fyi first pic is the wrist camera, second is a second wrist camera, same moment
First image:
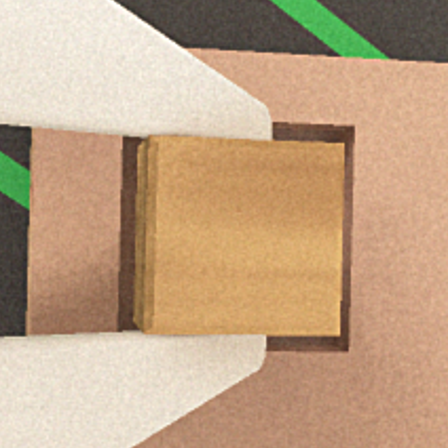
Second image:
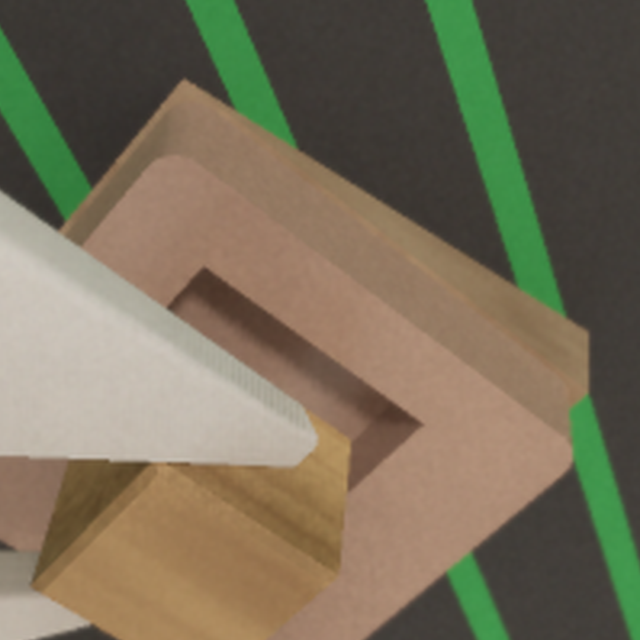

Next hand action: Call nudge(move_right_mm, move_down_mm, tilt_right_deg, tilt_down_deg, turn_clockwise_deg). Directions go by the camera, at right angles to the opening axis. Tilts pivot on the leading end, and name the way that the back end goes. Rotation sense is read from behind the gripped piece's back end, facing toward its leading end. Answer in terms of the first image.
nudge(2.1, -0.1, 0, 0, 0)

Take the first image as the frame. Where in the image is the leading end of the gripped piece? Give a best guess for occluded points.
(222, 236)

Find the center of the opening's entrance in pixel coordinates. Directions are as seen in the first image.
(238, 235)

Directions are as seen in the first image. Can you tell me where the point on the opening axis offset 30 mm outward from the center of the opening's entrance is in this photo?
(278, 236)

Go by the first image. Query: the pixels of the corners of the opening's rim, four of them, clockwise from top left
(122, 114), (354, 125), (349, 352), (116, 350)

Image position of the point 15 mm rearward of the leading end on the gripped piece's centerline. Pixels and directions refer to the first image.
(239, 236)

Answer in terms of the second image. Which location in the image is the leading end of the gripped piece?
(211, 440)

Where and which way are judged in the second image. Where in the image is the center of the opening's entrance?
(233, 432)

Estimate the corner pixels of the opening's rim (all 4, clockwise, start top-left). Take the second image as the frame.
(203, 265), (424, 424), (258, 575), (45, 440)

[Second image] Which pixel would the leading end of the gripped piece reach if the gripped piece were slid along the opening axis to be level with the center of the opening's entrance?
(214, 421)

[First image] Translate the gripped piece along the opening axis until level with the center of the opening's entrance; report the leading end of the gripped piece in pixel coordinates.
(219, 236)
